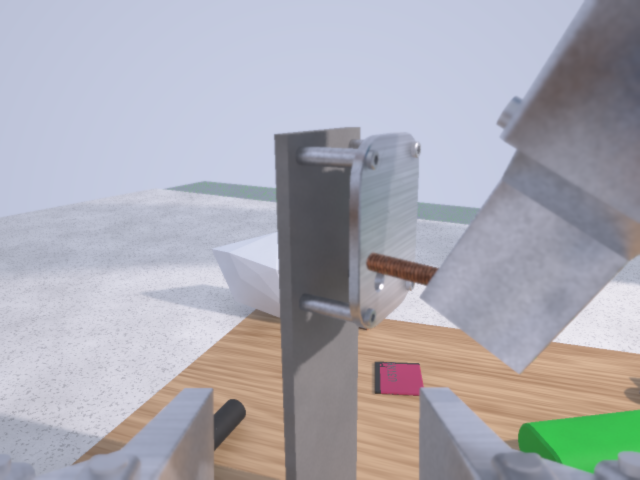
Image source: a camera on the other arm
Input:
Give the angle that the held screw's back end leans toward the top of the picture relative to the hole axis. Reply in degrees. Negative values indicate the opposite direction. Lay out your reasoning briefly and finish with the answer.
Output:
Tip at (371, 261)
10 mm back along its center line: (404, 269)
If it were straight, that would be at (408, 267)
The difference has a component of 2.9 px toward the bottom of the picture
At about 4.1 px/mm, that's 2.9 / 4.1 = 0.7 mm
Its back end leans asin(0.7 / 10) = 4° that way, so its tip points toward the top of the picture
=> -4
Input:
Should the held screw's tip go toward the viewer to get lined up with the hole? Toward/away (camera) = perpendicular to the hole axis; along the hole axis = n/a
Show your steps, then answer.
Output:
Tip at (371, 261), hole at (379, 280)
Gap along the axis ≈ 1.6 mm
Pushed straight in, it lands at (365, 260)
Its miss has a component of 17.0 px toward the viewer
Scale that way ≈ 1.5 px/mm
Offset = 17.0 / 1.5 = 11.3 mm
=> no
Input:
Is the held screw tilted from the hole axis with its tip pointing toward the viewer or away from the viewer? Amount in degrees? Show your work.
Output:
If it were straight, the held screw would be seen about 66° from end-on
It's seen about 54° from end-on
Its back end leans 66 - 54 = 12° toward the viewer, so its tip points away from the viewer
=> away, 12 degrees
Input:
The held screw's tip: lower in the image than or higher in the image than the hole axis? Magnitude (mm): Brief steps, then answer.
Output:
Tip at (371, 261), hole at (379, 280)
Gap along the axis ≈ 1.6 mm
Pushed straight in, it lands at (365, 260)
Its miss has a component of 16.9 px toward the top of the picture
Scale that way ≈ 3.74 px/mm
Offset = 16.9 / 3.74 = 4.5 mm
=> higher, 4.5 mm
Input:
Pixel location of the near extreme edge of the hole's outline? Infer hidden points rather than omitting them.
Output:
(375, 279)
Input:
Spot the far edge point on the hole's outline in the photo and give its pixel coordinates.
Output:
(383, 280)
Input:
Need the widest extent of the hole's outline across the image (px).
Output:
21 px
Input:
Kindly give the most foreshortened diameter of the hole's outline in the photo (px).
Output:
8 px
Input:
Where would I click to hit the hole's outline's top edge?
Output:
(381, 269)
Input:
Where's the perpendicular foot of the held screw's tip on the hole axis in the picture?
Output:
(385, 281)
